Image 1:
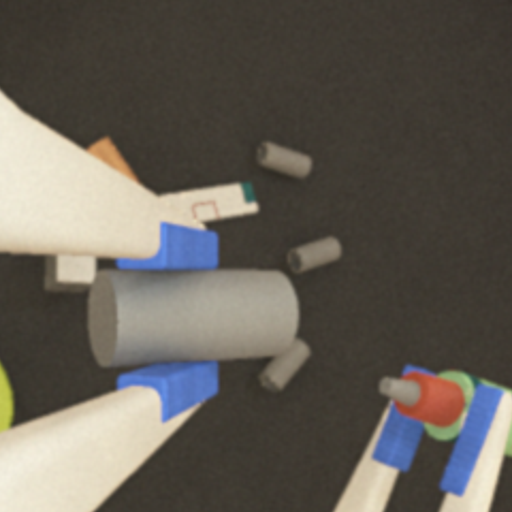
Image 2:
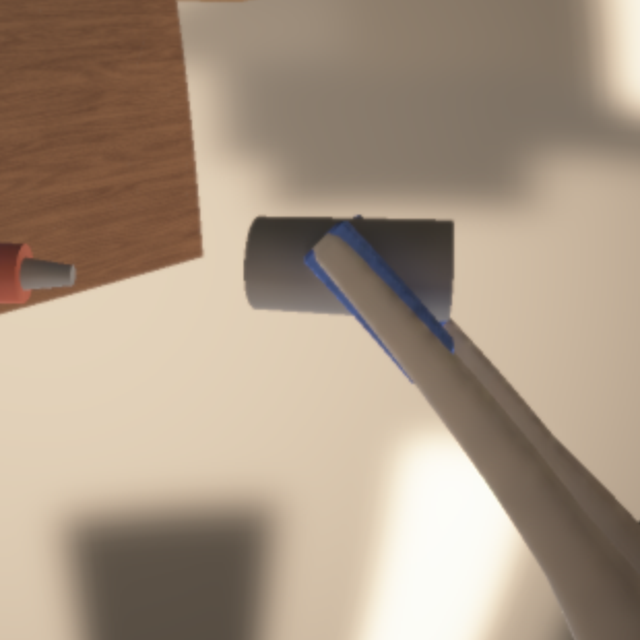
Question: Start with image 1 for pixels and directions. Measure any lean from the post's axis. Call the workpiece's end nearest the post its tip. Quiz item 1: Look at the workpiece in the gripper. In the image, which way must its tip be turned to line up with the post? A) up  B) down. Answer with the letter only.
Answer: B
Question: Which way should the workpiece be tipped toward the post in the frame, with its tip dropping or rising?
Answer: dropping
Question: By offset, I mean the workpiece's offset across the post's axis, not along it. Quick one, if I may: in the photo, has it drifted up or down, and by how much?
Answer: Up, 6.2 mm
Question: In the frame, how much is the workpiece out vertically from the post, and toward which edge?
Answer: 6.2 mm, toward the top edge
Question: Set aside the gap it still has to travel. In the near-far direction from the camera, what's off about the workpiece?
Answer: It's too far from the camera.
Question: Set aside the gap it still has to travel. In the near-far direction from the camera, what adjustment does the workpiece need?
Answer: Move it nearer the camera.
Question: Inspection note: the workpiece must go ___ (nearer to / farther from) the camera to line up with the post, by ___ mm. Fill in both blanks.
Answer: Nearer to, 2.7 mm
